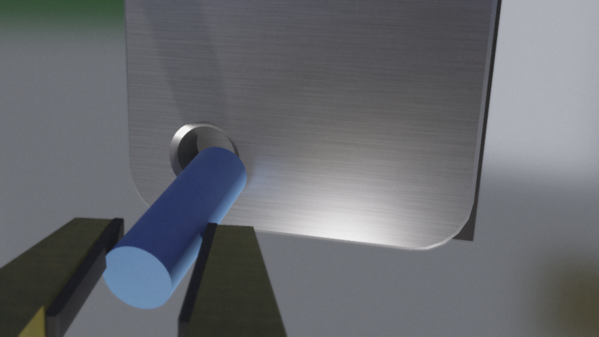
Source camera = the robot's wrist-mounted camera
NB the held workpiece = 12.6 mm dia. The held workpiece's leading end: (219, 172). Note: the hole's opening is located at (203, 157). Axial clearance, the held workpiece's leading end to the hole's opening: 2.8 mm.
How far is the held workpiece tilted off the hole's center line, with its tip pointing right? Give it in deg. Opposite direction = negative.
1.3
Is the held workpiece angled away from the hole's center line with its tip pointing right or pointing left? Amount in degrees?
1.3° right
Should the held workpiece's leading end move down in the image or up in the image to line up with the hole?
up
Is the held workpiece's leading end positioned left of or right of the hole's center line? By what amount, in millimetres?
5 mm right
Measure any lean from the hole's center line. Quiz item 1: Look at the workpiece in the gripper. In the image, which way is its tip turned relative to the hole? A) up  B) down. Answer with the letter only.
A
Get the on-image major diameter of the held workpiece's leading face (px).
57
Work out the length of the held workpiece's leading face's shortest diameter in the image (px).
47
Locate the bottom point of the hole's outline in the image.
(205, 187)
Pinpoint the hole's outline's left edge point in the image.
(175, 156)
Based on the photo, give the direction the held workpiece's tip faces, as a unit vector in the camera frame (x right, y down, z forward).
[0.24, -0.44, 0.87]
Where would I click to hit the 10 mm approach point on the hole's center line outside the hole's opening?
(186, 168)
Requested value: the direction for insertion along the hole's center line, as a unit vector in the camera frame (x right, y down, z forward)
[0.22, -0.25, 0.94]
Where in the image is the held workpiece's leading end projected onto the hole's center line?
(199, 160)
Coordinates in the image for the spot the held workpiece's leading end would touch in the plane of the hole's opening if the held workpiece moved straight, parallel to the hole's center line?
(223, 169)
